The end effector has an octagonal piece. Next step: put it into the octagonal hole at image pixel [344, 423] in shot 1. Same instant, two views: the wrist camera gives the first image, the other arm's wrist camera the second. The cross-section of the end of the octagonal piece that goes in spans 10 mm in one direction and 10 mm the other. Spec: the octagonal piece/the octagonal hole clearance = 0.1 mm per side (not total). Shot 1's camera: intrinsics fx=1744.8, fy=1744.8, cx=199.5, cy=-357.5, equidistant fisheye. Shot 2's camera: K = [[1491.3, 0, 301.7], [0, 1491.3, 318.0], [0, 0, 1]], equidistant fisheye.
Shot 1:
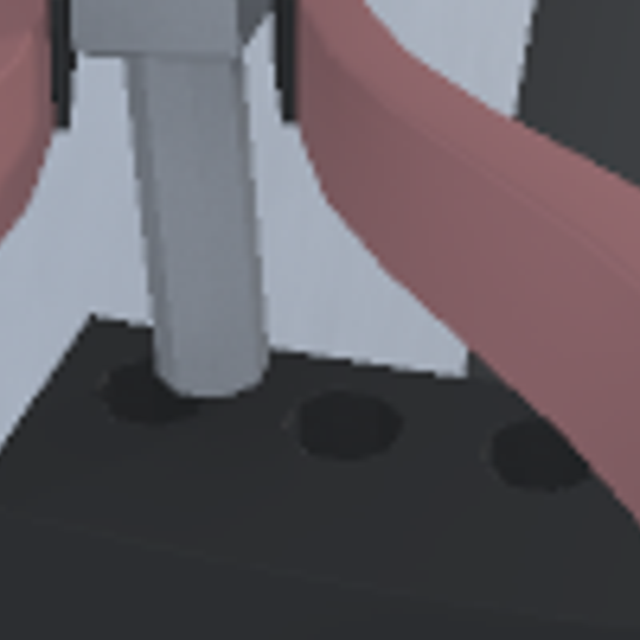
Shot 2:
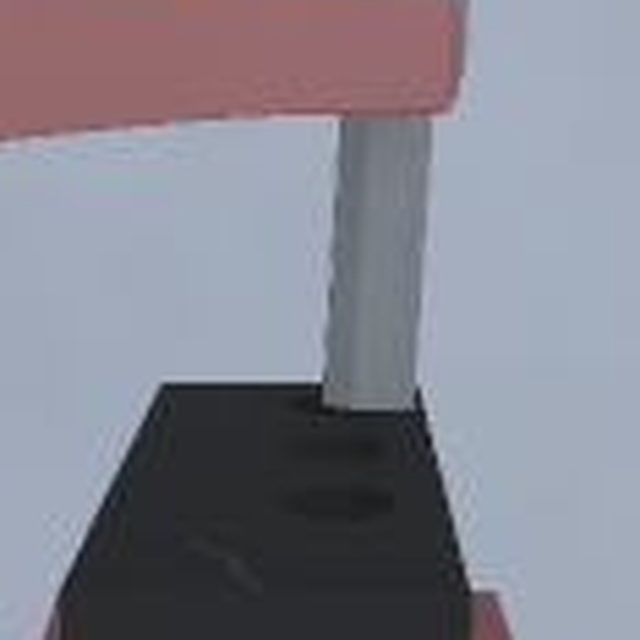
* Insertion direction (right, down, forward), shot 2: [-0.01, 0.98, 0.18]

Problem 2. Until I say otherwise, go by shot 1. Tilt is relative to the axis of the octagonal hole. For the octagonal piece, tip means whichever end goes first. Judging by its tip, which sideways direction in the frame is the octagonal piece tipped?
Right

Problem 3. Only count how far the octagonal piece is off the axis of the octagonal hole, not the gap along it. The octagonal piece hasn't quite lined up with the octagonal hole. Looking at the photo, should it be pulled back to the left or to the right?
It should be pulled back to the right.

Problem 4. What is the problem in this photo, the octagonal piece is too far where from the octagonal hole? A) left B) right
A
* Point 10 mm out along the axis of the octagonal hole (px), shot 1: (347, 339)

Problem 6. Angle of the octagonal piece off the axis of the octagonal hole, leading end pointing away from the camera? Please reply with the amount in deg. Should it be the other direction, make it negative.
-4

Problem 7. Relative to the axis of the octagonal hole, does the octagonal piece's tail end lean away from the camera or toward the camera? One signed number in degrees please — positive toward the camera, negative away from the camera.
-4
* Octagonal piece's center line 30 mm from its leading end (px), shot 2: (384, 134)

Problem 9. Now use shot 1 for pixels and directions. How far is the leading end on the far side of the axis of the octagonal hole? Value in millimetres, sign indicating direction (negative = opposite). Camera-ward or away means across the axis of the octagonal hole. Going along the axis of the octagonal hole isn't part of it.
7.0

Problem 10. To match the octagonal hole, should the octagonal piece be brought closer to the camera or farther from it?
Closer
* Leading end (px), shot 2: (367, 403)
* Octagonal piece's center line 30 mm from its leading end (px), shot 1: (186, 90)
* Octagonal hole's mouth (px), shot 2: (336, 446)
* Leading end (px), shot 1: (213, 367)
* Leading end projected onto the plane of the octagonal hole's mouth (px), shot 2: (367, 414)
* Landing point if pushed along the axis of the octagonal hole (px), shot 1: (214, 377)

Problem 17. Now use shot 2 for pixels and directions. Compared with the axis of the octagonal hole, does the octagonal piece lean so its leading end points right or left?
Left

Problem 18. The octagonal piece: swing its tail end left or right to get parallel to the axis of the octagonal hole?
Left
